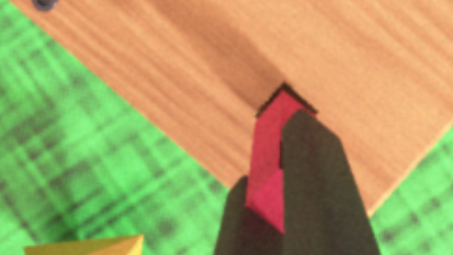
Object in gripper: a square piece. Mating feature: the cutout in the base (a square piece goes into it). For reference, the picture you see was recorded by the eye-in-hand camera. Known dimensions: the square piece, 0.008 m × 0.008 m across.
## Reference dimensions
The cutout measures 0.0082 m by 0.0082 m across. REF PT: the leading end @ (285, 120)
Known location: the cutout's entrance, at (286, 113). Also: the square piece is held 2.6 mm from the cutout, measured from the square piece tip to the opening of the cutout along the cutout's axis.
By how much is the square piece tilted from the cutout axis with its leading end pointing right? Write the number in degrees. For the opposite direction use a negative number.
1
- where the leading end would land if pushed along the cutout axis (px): (285, 113)
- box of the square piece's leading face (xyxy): [254, 90, 317, 149]
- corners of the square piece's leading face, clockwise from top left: (282, 90), (317, 117), (288, 149), (254, 122)
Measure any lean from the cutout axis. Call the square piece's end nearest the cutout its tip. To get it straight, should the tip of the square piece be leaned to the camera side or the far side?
Lean it 5° to the far side.
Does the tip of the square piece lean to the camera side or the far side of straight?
It leans to the camera side, by 5°.
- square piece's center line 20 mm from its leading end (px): (283, 185)
